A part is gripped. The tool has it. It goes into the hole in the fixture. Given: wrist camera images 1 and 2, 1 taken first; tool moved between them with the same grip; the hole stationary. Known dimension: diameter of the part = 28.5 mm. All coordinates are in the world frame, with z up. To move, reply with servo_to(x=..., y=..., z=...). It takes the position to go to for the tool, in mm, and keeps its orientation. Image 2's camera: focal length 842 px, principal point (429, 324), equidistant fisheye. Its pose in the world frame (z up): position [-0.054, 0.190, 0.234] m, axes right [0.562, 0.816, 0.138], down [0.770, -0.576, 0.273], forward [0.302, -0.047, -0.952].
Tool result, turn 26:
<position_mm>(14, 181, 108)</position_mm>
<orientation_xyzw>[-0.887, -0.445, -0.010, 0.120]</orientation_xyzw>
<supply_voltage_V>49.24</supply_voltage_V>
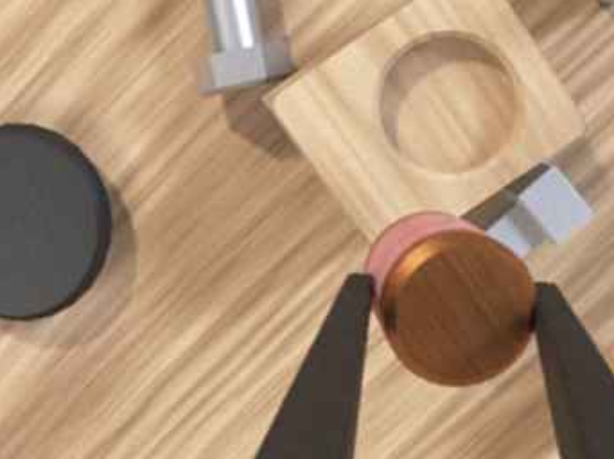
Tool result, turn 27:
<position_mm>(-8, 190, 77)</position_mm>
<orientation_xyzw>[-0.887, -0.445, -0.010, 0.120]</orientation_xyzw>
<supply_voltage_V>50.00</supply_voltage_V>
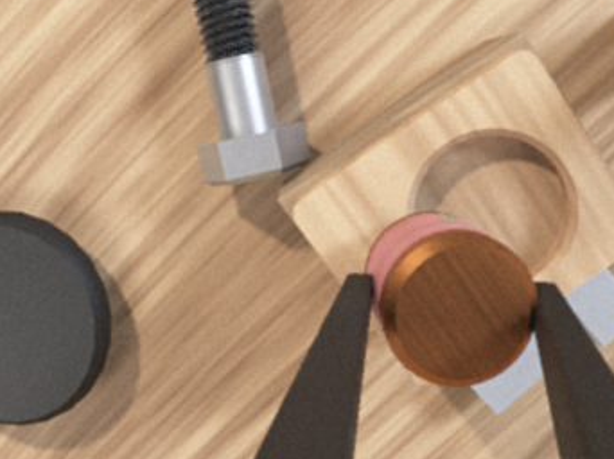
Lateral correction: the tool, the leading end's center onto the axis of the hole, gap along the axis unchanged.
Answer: servo_to(x=-10, y=209, z=78)

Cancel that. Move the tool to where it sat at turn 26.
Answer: servo_to(x=14, y=181, z=108)

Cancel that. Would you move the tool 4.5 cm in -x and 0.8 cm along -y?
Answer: servo_to(x=-53, y=182, z=77)
